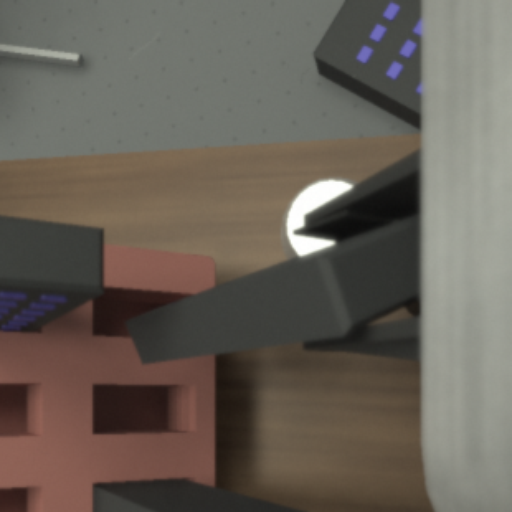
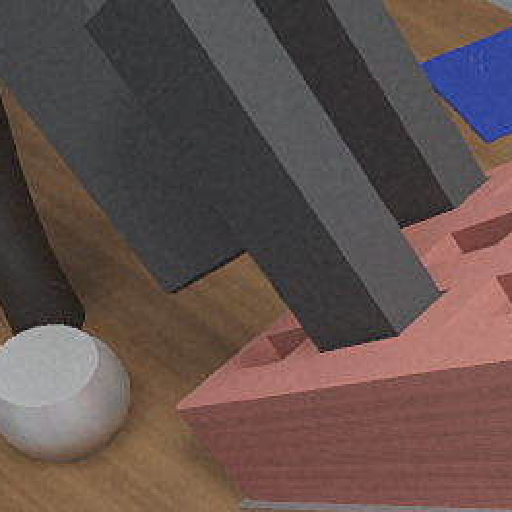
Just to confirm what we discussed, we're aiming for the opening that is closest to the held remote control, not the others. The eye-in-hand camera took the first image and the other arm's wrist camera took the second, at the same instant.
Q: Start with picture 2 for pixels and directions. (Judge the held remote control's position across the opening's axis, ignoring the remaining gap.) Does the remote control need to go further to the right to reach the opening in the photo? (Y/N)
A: N

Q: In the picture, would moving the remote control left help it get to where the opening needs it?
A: Yes

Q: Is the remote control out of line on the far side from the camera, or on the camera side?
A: On the far side from the camera, 5.2 mm.

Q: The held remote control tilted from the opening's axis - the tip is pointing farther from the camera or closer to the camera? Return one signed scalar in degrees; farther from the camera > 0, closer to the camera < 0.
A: 0

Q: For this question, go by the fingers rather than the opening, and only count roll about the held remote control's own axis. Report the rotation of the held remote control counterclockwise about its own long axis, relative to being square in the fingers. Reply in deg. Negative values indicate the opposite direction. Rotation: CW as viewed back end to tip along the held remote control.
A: 24

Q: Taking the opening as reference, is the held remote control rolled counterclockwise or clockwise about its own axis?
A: counterclockwise

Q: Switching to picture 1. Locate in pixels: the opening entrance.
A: (145, 314)

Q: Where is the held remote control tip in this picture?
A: (180, 323)

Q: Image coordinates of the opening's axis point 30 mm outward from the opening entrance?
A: (180, 301)

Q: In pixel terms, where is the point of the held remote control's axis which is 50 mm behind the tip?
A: (261, 302)

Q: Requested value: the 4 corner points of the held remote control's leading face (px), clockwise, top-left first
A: (128, 324), (215, 290), (228, 323), (143, 359)

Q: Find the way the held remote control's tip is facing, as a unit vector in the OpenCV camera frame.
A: [-0.48, 0.00, 0.88]

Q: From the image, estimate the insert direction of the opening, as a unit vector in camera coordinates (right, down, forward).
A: [-0.48, 0.00, 0.88]

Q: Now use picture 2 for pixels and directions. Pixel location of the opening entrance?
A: (272, 347)

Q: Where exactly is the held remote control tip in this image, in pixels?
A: (226, 260)

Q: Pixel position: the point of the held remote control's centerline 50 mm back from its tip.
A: (81, 62)

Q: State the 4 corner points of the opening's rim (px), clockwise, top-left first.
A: (221, 373), (265, 336), (329, 319), (281, 361)

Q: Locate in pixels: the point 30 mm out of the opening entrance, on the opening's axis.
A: (192, 240)

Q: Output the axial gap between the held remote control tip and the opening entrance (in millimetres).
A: 21.7 mm

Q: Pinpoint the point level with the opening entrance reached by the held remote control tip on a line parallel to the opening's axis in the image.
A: (282, 336)

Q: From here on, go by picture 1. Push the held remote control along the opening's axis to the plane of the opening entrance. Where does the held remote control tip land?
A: (155, 330)

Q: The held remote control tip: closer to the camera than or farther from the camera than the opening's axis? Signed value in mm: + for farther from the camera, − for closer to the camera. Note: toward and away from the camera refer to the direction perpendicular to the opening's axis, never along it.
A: 1.3

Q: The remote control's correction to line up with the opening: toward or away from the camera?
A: Toward
